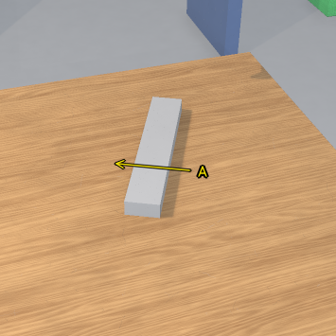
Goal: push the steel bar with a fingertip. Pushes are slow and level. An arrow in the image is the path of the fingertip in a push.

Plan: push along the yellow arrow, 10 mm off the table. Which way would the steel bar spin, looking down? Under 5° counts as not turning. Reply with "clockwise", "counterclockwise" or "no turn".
clockwise

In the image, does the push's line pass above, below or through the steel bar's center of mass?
Below it

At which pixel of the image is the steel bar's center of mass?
[155, 151]
